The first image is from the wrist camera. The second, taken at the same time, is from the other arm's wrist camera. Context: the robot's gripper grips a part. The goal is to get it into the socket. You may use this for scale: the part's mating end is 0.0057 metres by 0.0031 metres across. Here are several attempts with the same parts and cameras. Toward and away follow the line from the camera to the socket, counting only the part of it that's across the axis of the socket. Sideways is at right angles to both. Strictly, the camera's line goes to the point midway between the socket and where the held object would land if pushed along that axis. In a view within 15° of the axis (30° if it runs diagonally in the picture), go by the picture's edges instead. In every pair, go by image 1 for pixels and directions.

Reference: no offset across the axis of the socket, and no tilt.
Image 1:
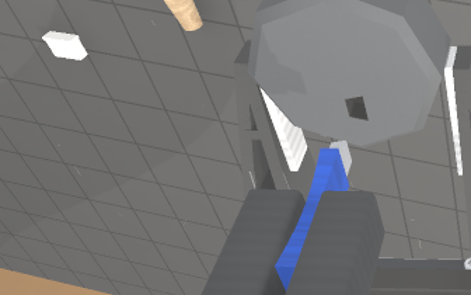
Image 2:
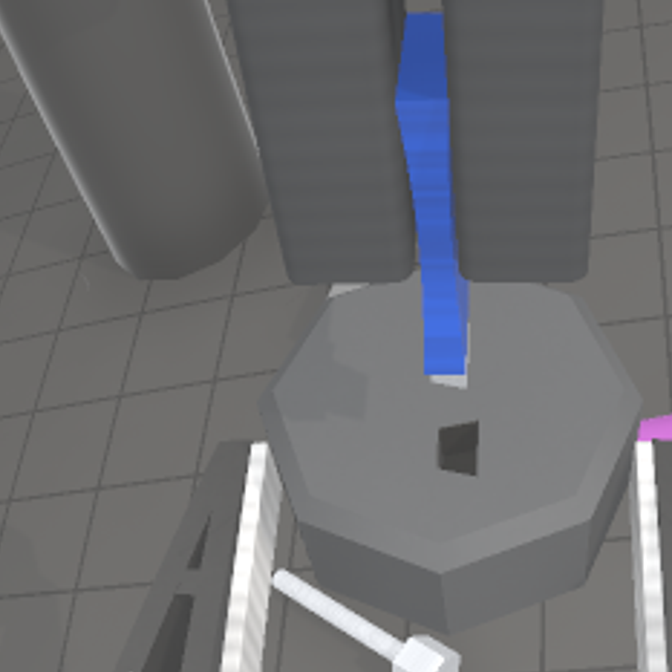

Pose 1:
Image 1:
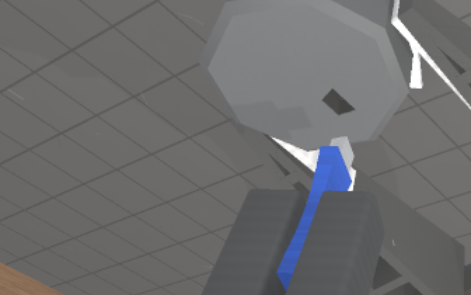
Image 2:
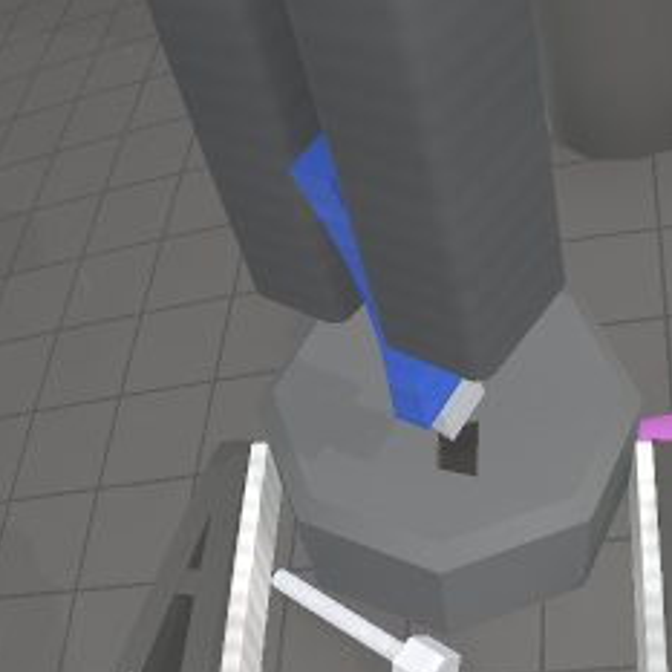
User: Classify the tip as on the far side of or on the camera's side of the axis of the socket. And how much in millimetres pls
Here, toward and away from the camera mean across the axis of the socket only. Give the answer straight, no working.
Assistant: far side, 2 mm
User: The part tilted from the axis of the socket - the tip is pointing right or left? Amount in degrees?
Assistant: right, 5°
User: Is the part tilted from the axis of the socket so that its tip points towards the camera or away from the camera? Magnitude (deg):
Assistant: towards, 8°
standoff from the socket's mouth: 11 mm
